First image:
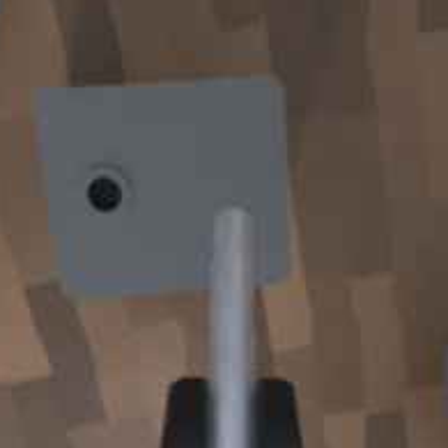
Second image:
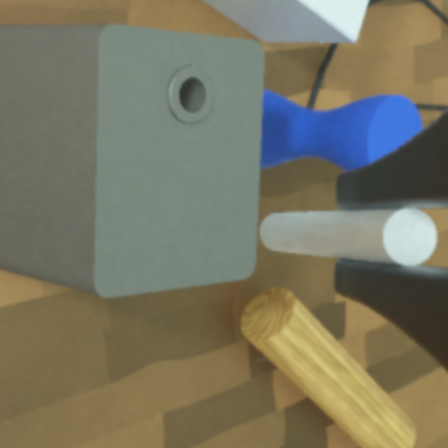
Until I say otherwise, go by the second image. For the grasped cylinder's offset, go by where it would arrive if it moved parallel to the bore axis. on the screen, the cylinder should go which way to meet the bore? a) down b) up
b
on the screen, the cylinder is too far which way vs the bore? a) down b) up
a
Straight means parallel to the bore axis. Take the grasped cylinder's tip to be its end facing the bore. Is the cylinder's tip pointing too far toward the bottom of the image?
Yes
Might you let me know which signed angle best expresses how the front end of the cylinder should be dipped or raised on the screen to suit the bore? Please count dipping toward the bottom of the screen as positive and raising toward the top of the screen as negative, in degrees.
-5°
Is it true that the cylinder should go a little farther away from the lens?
Yes
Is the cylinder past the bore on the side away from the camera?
No
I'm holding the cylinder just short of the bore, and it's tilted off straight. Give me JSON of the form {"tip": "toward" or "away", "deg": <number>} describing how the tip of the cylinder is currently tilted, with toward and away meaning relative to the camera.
{"tip": "away", "deg": 32}
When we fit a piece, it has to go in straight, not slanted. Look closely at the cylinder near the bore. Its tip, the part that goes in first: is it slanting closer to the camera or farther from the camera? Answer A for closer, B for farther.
B
